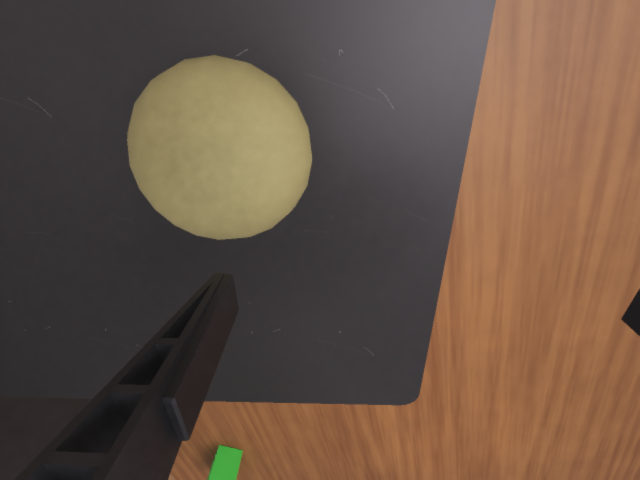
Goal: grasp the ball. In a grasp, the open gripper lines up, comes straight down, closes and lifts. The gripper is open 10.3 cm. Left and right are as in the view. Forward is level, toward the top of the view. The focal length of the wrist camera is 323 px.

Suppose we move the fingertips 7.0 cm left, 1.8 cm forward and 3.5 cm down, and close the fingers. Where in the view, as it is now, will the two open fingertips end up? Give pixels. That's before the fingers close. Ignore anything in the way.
(55, 182) and (353, 184)

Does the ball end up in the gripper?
No.

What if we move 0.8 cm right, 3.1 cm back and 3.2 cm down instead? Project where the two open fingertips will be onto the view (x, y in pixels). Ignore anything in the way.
(287, 303) and (550, 309)

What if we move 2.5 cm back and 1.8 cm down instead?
(259, 315) and (553, 322)

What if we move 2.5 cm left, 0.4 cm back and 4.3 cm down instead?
(205, 228) and (469, 232)

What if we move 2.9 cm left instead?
(130, 289) and (514, 297)

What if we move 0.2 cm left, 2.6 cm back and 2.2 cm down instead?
(256, 307) and (540, 314)

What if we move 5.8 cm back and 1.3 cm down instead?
(264, 387) and (531, 396)
